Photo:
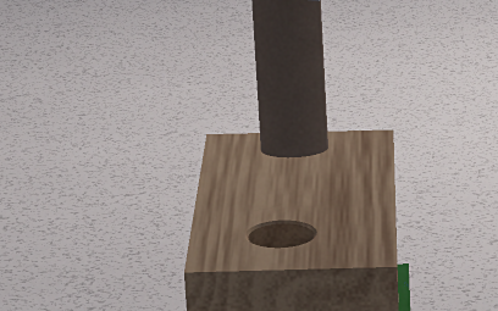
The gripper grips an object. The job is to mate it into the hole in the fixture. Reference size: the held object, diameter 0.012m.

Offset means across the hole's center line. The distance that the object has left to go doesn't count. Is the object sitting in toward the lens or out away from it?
in

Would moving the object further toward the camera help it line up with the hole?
No

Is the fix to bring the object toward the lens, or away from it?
Away from the lens, 11 mm.

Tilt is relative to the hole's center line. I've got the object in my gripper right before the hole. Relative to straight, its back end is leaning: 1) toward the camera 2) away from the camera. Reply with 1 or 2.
2

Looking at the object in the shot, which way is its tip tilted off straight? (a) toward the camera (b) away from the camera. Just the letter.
a

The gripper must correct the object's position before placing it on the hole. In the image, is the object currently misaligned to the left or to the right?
To the right

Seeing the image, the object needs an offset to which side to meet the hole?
The left

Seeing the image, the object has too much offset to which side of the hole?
The right
